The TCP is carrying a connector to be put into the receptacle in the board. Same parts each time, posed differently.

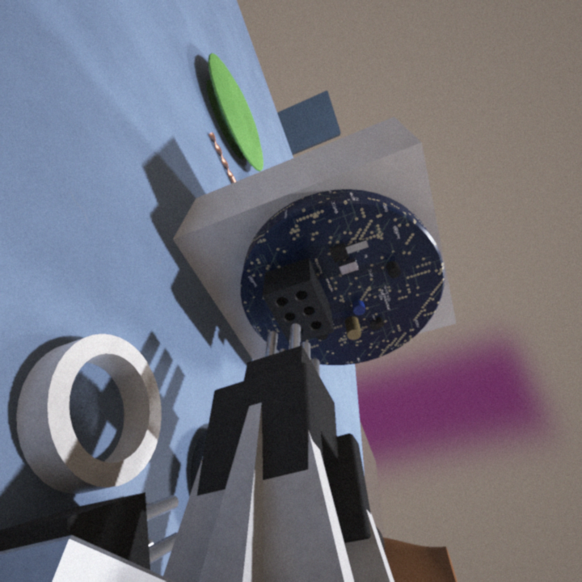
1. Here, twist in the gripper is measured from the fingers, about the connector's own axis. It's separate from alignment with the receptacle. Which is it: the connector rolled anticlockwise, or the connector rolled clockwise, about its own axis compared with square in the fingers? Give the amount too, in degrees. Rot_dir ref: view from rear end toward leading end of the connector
0°

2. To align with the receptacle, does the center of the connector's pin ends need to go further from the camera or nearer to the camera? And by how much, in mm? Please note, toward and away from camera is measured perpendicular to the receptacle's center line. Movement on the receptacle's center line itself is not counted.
4.4 mm further

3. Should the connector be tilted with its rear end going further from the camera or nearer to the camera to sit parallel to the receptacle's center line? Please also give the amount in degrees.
3° further

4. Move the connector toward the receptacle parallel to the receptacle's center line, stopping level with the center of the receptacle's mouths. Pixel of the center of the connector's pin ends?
[294, 305]

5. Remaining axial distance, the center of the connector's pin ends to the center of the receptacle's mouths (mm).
22.9 mm

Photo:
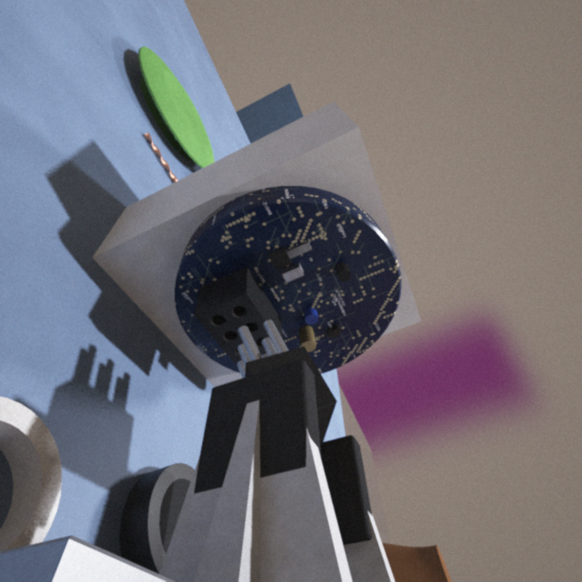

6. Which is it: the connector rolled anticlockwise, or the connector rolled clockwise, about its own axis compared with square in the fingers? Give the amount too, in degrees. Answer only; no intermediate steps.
28° clockwise

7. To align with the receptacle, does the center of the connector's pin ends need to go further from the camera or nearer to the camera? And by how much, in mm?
3.7 mm further

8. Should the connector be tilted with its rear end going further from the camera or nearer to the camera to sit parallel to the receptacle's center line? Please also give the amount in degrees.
5° nearer

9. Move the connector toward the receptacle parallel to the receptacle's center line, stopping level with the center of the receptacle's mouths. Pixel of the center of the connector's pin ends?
[254, 324]

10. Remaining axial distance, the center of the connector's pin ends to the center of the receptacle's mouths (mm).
9.4 mm

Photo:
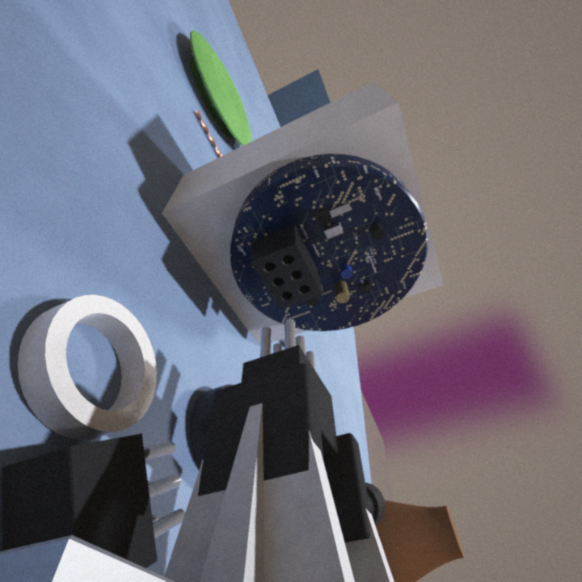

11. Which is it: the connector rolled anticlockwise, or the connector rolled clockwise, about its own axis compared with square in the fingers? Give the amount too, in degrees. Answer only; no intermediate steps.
0°

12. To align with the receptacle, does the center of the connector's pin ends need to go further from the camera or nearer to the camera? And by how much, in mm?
0.0 mm

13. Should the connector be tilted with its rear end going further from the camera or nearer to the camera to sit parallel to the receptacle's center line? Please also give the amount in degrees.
0°

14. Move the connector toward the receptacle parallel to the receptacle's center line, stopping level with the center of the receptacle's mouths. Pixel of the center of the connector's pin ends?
[287, 279]

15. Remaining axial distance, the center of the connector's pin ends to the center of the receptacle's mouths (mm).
35.0 mm

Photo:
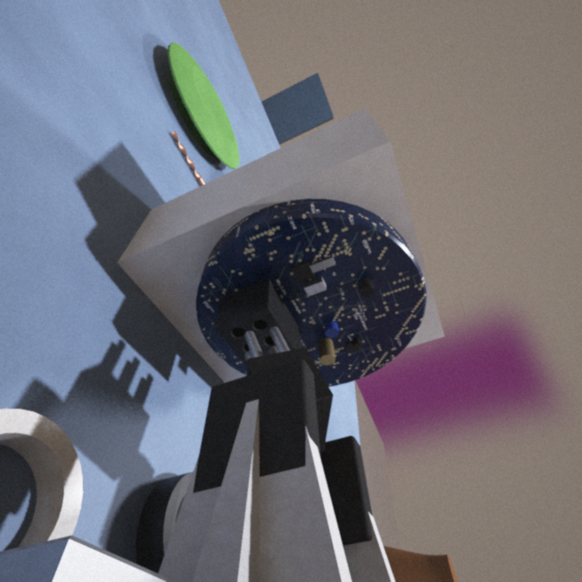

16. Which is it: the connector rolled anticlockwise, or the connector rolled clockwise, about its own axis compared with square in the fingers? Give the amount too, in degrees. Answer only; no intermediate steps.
28° clockwise

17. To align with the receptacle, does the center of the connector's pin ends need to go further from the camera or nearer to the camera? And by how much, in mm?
2.1 mm further

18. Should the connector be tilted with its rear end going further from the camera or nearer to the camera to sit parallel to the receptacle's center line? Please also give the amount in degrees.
7° further

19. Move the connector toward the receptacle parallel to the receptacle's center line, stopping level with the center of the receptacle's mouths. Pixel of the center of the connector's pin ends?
[262, 340]

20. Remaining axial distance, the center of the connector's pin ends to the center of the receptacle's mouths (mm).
5.1 mm

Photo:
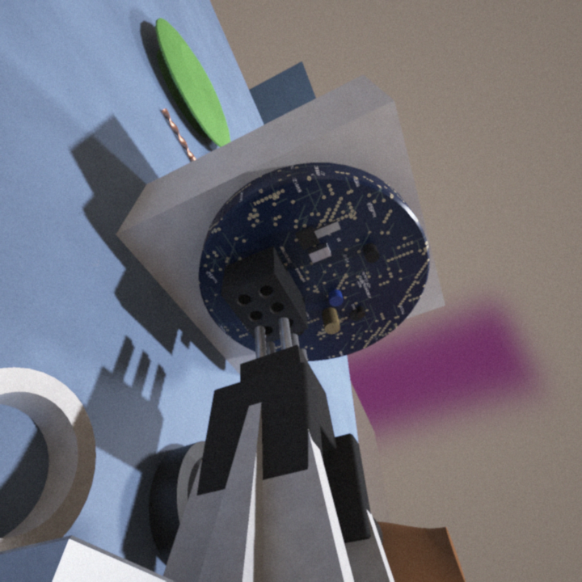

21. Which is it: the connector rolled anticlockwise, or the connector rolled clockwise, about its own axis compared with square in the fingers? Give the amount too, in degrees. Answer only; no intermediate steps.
3° clockwise

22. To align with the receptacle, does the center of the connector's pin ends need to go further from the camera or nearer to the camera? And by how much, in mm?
3.8 mm nearer

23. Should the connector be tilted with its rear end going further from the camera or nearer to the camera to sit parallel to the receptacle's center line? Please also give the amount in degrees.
1° nearer

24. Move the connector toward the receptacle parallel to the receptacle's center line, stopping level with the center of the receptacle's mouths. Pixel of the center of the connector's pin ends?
[280, 320]

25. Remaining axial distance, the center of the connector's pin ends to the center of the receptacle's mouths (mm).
9.6 mm

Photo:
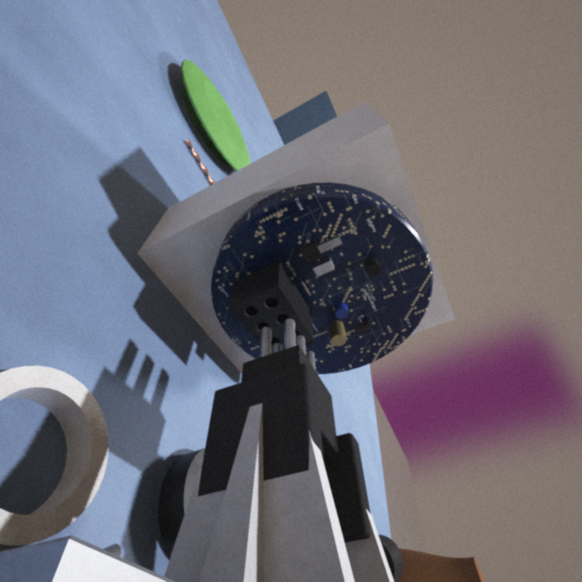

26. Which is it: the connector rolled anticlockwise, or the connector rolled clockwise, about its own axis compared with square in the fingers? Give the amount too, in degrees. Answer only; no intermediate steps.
0°

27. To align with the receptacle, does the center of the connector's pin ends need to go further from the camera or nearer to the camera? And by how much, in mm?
2.2 mm further

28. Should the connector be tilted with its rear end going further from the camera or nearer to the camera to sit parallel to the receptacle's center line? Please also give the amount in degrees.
3° nearer

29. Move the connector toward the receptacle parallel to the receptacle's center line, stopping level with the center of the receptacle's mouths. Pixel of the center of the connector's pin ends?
[288, 319]

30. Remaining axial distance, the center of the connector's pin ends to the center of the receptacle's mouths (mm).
11.8 mm

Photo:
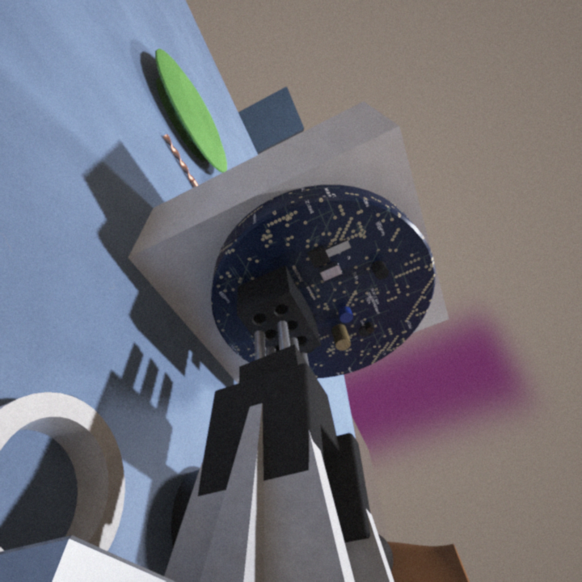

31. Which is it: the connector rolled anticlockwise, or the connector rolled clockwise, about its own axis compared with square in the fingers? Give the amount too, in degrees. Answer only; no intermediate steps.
0°

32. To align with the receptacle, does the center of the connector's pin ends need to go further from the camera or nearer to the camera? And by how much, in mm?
0.1 mm nearer

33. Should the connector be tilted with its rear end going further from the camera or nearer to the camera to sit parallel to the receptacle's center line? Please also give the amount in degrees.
0°

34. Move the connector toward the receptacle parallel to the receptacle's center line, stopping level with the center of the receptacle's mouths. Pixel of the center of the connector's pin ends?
[280, 331]

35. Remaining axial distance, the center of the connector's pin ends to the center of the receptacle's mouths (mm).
6.9 mm

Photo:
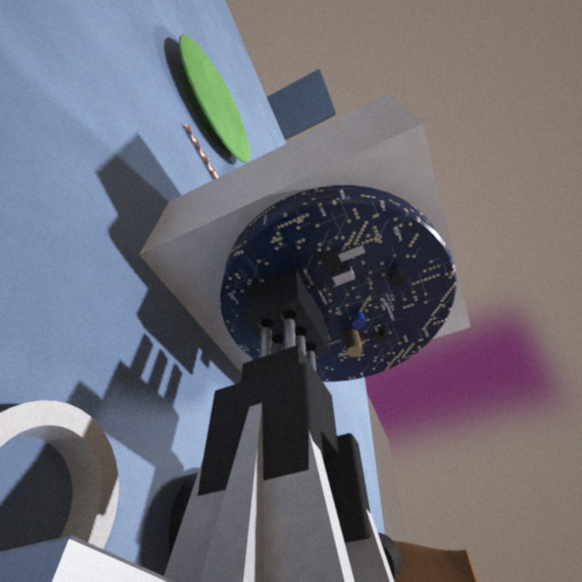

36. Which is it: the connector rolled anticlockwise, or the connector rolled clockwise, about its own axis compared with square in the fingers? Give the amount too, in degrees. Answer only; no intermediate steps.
1° anticlockwise

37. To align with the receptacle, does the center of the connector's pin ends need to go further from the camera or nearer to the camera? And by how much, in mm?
0.1 mm nearer

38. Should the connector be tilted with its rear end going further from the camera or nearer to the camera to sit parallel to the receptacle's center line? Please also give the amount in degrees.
0°

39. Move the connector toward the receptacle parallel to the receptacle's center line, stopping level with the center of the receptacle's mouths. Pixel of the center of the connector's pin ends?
[288, 336]

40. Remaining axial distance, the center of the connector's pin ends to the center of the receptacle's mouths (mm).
2.8 mm
